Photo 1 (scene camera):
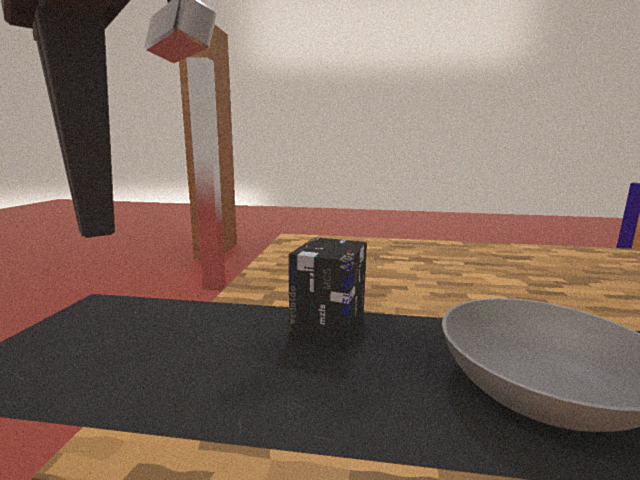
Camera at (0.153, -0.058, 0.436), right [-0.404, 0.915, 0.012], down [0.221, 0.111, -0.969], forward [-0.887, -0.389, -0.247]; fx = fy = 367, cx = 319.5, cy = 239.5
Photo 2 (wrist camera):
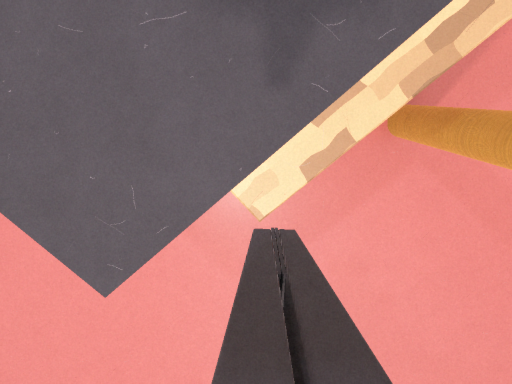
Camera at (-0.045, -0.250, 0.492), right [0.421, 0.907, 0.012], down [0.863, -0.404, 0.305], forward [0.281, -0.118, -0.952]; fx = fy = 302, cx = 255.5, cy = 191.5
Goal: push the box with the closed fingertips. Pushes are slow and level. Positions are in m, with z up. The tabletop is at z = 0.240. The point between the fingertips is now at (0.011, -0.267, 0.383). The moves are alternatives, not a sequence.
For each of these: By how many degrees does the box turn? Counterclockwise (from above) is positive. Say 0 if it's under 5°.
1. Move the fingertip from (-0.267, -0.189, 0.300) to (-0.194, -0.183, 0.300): -31
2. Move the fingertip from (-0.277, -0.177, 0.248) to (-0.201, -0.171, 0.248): -34
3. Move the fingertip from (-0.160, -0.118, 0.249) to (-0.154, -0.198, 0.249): -49
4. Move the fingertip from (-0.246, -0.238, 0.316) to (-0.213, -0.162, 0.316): -23
